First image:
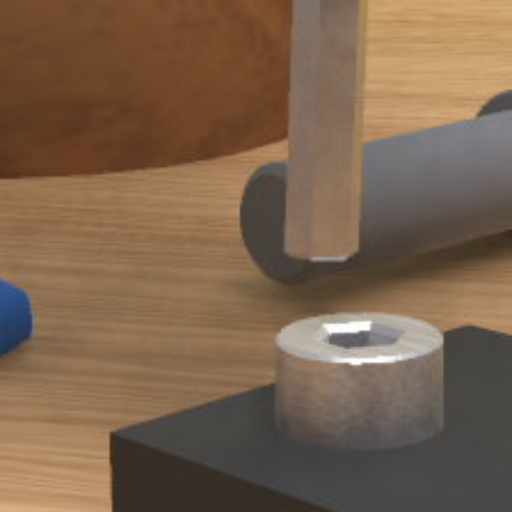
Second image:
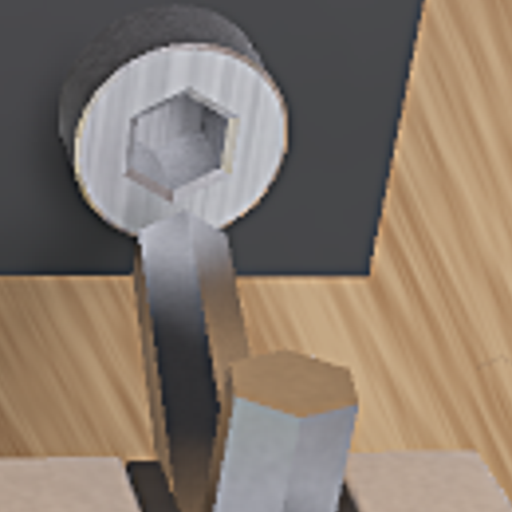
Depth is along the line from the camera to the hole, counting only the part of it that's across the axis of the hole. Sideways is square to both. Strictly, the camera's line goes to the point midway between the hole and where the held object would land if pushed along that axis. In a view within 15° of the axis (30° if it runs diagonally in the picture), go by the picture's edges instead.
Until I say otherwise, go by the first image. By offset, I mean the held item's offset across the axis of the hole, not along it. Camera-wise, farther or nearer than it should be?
Farther
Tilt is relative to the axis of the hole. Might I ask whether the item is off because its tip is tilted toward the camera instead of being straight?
Yes
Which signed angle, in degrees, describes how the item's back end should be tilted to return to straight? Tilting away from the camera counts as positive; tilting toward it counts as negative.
-6°
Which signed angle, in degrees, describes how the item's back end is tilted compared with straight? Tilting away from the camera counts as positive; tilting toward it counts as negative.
+6°
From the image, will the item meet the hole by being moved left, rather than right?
No
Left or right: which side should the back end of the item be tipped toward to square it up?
Left
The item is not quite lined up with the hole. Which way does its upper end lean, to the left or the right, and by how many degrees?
To the right, 2°
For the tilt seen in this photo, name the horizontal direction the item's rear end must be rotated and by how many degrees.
Left, 2°
